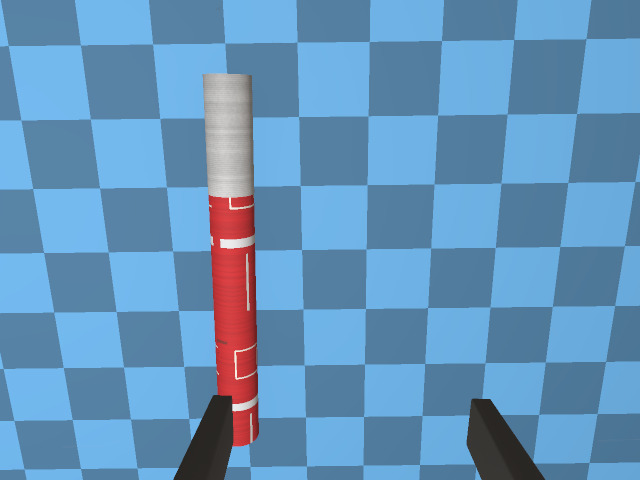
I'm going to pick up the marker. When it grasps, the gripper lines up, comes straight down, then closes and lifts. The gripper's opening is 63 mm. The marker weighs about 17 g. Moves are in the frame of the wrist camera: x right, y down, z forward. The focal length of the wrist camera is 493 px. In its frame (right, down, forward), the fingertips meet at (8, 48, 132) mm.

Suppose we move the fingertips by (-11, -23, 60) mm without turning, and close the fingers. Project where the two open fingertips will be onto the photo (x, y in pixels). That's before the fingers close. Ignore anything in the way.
(230, 304) and (393, 306)

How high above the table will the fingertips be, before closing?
5 mm

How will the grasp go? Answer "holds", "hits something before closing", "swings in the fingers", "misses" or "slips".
hits something before closing

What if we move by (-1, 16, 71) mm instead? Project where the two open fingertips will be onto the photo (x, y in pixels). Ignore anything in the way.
(261, 396) and (414, 398)

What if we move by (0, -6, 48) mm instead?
(256, 355) and (429, 358)
